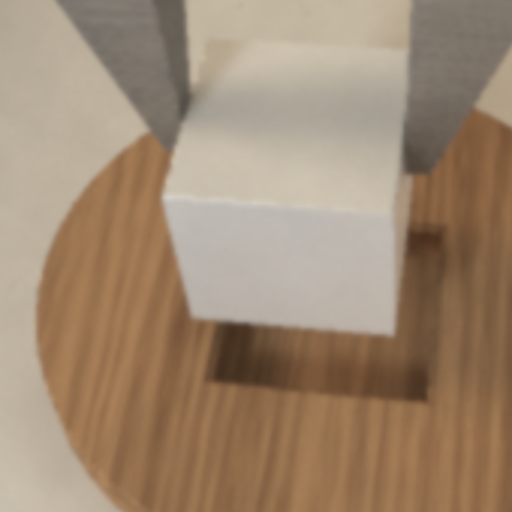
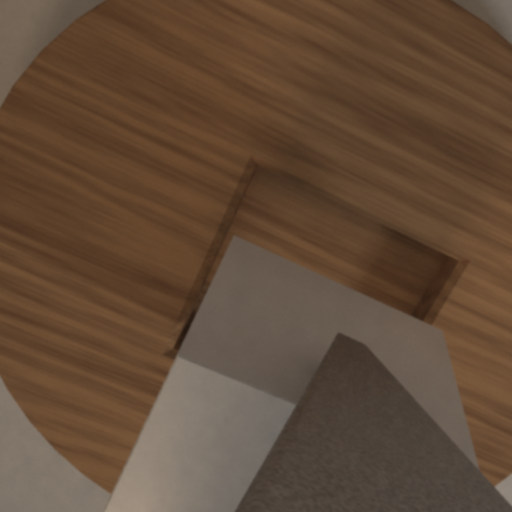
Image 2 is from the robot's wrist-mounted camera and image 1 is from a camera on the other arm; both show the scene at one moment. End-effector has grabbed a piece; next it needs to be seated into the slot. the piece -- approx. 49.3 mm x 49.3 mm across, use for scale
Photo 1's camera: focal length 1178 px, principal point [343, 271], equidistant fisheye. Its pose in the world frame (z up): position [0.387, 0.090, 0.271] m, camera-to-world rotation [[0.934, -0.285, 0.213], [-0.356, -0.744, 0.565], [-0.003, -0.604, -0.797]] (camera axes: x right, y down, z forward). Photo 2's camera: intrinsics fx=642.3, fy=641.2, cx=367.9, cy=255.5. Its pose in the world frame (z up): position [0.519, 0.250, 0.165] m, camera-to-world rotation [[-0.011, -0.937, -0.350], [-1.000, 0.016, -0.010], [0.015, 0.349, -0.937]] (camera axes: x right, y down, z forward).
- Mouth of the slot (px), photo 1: [332, 299]
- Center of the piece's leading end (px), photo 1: [306, 245]
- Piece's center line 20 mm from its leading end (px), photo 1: [301, 195]
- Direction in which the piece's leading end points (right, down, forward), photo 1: [0.04, 0.59, 0.81]
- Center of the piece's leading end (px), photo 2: [292, 372]
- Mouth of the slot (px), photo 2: [312, 308]
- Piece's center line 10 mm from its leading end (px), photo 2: [288, 398]
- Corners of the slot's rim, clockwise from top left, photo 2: [255, 165], [460, 263], [360, 430], [171, 351]
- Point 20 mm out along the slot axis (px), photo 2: [306, 346]
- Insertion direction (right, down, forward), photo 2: [-0.01, -0.35, 0.94]
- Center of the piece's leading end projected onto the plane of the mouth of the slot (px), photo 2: [300, 327]
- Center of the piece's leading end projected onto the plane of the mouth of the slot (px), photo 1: [309, 296]

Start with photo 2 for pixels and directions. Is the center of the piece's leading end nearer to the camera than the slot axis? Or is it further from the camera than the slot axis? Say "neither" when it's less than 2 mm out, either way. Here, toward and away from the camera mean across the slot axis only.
Further

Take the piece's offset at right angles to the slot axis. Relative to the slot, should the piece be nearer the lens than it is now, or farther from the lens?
Nearer

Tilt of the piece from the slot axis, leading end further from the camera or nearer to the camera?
Nearer

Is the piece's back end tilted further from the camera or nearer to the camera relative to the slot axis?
Further

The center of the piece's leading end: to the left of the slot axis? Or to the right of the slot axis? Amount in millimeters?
2.0 mm left

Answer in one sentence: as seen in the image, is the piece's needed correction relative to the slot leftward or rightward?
Its needed correction is rightward.

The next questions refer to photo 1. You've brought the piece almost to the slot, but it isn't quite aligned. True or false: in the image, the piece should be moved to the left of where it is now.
False
